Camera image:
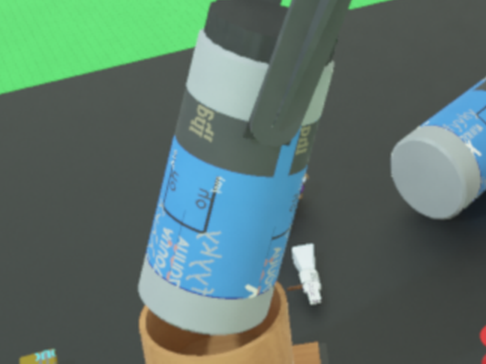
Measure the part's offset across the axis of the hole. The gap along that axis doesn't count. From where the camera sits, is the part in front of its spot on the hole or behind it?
in front

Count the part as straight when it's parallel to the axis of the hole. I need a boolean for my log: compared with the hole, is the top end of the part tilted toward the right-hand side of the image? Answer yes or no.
yes

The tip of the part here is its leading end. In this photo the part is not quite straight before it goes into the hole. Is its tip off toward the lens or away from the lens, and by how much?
Toward the lens, 4°

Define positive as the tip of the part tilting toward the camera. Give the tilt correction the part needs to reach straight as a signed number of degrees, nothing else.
-4

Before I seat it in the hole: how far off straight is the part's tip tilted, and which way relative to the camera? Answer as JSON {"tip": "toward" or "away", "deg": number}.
{"tip": "toward", "deg": 4}

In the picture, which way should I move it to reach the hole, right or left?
right
